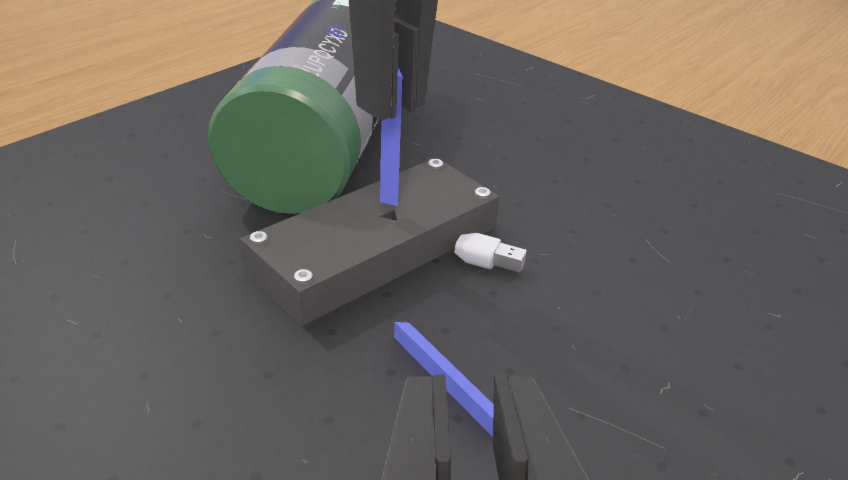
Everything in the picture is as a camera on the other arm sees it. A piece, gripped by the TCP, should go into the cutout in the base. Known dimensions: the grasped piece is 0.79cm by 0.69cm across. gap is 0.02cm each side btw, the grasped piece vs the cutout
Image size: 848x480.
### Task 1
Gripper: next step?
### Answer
It's lined up and straight, so slide it straight in.
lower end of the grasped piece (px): (390, 201)
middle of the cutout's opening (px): (390, 215)
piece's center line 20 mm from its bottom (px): (392, 159)
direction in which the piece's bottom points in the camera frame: [-0.05, 0.80, 0.59]
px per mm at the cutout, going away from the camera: 1.3
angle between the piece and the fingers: 0.1°
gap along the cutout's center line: 7.4 mm
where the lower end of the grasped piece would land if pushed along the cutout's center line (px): (390, 215)
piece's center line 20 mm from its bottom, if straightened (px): (392, 159)
